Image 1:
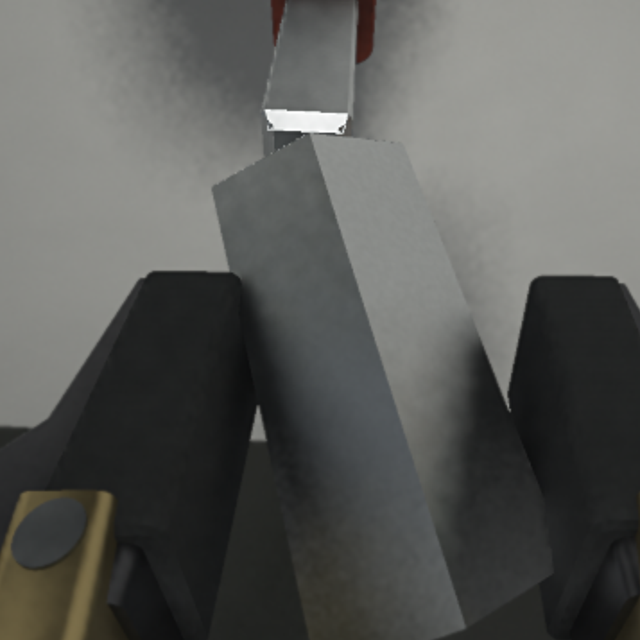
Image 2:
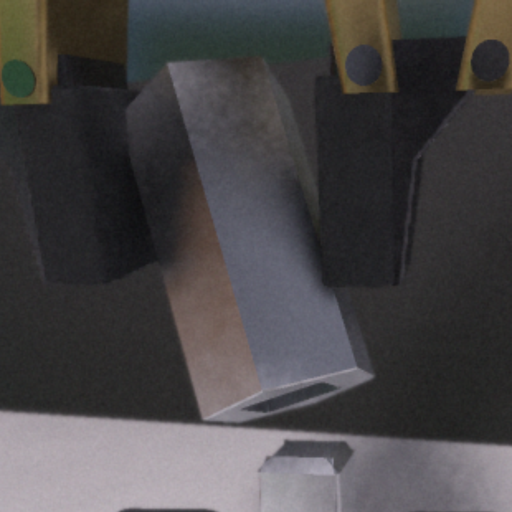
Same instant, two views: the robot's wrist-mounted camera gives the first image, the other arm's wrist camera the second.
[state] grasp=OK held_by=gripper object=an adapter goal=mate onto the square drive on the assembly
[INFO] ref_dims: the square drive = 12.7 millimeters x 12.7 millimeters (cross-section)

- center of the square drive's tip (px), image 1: [306, 155]
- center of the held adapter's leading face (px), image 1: [312, 189]
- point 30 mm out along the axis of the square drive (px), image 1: [282, 338]
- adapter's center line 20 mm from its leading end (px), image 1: [355, 331]
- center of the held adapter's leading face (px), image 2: [292, 398]
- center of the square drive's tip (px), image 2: [307, 448]
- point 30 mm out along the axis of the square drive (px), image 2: [297, 252]
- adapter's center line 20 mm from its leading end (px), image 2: [256, 275]
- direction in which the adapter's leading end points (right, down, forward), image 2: [0.29, 0.95, -0.12]
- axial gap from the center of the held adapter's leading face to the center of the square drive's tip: 8 mm
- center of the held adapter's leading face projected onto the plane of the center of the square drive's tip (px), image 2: [295, 450]
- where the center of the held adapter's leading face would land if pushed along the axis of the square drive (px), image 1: [316, 148]
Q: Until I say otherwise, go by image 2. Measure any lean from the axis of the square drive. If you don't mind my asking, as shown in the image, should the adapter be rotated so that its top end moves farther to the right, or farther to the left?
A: Its top end should move 13° farther to the right.
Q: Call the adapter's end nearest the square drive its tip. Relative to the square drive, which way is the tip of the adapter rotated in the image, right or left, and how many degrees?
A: Right, 13 degrees
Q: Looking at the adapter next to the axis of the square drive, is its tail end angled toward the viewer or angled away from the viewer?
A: away
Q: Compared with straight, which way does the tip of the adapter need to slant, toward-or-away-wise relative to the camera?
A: Away from the camera
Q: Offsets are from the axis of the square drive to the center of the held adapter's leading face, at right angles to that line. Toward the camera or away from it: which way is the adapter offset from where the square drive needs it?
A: Toward
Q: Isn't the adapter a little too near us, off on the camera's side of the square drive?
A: Yes
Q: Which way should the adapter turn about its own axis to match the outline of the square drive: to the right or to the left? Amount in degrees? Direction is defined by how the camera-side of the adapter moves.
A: 2° left
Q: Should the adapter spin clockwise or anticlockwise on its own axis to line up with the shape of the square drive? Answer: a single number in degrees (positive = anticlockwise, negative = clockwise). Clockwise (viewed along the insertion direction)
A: -2
